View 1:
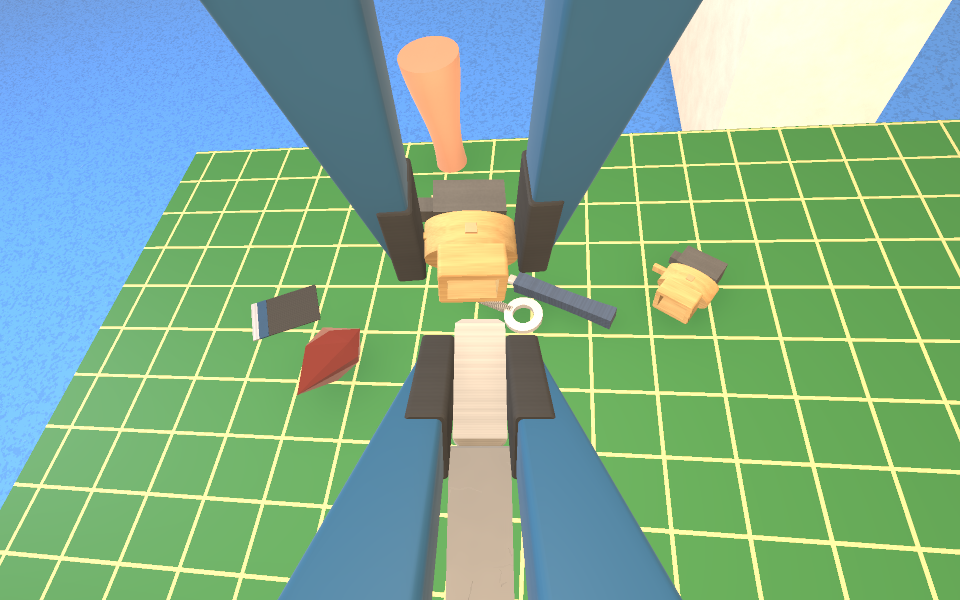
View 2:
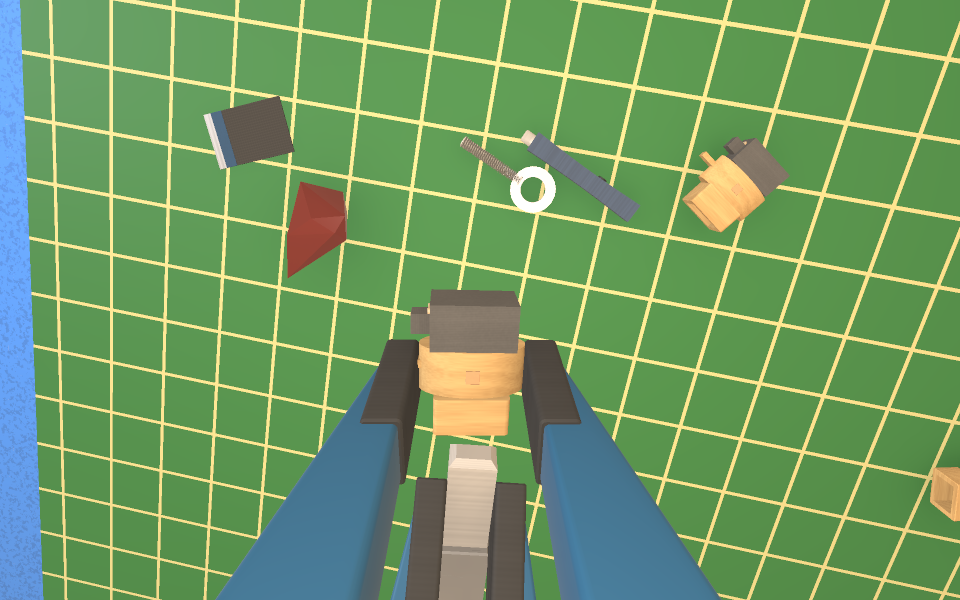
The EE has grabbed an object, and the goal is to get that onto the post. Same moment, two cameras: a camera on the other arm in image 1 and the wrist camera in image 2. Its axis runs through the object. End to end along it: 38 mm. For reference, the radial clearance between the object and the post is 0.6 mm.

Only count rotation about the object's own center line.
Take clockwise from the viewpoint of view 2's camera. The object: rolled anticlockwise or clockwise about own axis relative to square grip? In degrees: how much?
Anticlockwise, 3 degrees

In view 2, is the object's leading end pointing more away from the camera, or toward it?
Away

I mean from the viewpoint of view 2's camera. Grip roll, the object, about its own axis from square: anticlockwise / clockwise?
Anticlockwise
